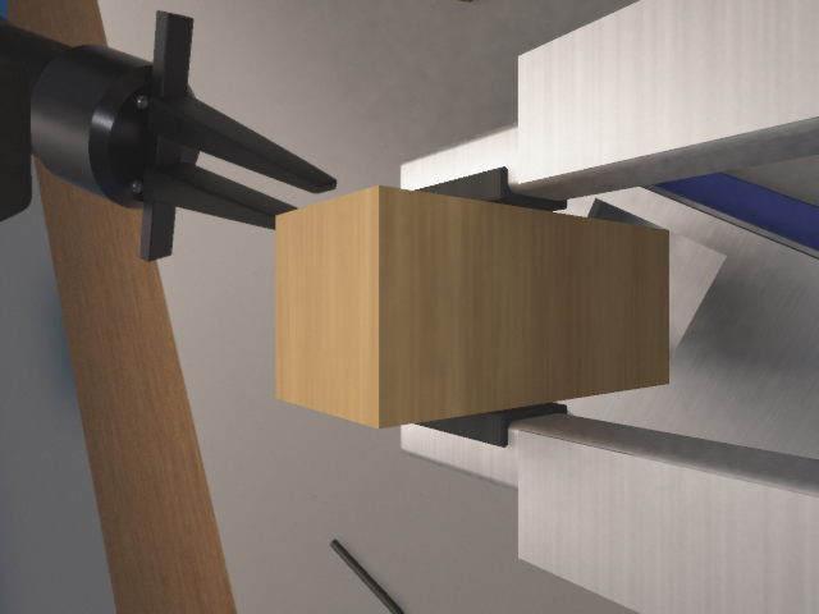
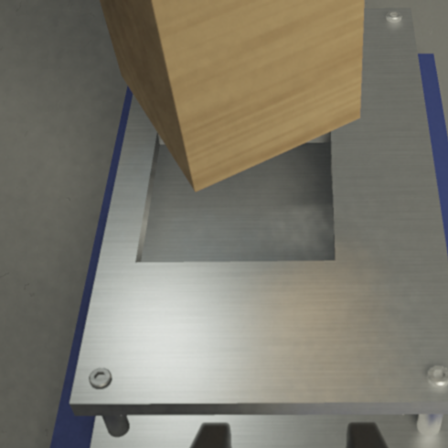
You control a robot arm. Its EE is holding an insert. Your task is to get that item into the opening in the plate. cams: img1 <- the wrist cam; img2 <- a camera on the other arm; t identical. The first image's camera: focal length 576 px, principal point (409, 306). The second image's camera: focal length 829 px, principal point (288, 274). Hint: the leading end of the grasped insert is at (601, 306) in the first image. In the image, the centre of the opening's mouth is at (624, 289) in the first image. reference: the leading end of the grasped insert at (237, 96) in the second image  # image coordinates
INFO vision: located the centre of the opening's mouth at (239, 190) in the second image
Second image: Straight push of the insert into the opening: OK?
No. Tilt the insert's rear end 7 deg away from the camera, pivoting on its tip. Turn it 29 deg clockwise, as seen from its rear end. Shift the insert 6.1 mm toward the camera. Then slide it straight in.
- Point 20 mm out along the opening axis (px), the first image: (592, 293)
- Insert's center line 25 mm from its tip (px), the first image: (545, 306)
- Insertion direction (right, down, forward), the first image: [0.73, -0.08, 0.68]
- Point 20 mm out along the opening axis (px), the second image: (233, 127)
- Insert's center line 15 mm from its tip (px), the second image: (230, 44)
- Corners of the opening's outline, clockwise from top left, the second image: (157, 130), (330, 128), (335, 260), (135, 262)
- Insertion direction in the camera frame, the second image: [0.03, 0.64, 0.77]
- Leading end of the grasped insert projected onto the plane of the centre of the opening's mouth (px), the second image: (244, 173)
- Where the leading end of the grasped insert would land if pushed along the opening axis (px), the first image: (639, 301)
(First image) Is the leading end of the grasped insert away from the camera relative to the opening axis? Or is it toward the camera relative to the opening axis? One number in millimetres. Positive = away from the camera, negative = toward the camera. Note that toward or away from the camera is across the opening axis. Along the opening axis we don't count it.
-4.6
